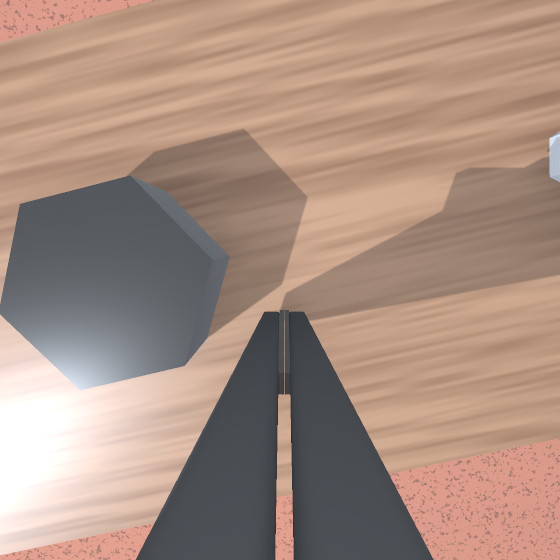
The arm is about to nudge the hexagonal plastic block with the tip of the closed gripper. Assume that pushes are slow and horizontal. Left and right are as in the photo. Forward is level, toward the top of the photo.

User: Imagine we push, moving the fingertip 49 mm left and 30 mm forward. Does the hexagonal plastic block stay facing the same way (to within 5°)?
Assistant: No.

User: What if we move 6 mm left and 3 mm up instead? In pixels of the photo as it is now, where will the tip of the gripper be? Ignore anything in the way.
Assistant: (268, 321)

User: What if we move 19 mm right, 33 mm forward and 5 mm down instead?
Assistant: (332, 236)
